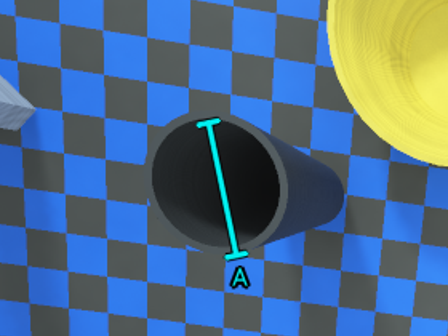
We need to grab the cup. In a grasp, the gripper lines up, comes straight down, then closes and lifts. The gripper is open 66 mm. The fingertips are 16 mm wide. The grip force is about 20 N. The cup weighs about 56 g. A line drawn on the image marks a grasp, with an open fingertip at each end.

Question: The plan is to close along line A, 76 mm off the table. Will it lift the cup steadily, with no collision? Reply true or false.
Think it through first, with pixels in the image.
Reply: Open fingertips: (208, 122) and (236, 255)
Way in: clear.
The fingers overlap it by 28 mm from their tips.
Width at the pads: 59 mm
Once gripped, the pads press on it about 10° from head-on.
Weight: about 56 g
Center of mass: (275, 190), 15 mm horizontally from the middle of where it's gripped
The pads can hold that.
Answer: true
